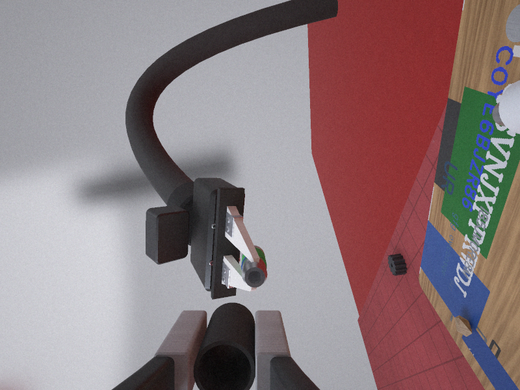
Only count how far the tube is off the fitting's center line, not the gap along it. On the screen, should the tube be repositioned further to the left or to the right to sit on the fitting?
It should be repositioned further to the right.
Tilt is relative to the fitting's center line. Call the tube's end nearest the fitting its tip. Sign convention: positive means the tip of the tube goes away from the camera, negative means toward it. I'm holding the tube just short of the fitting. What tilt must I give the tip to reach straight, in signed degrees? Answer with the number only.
-2
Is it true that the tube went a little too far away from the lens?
Yes
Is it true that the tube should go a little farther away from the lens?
No
